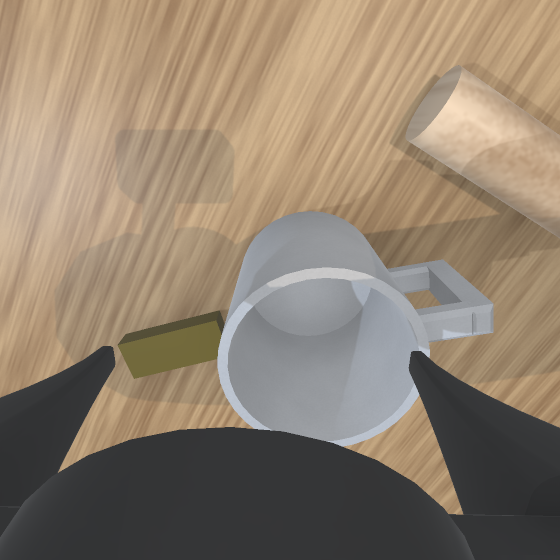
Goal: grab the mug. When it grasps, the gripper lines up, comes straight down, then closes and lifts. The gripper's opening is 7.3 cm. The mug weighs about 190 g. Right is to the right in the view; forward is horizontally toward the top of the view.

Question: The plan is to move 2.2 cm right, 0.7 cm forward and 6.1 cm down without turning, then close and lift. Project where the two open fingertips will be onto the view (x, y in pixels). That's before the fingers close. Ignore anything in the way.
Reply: (232, 252) and (424, 255)

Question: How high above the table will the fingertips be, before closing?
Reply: 5.5 cm

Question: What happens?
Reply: It slips out as the fingers close.

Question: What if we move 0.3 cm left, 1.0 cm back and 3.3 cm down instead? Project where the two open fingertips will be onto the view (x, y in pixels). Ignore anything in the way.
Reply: (148, 328) and (367, 331)

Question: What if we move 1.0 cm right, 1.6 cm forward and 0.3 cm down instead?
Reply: (150, 288) and (455, 293)
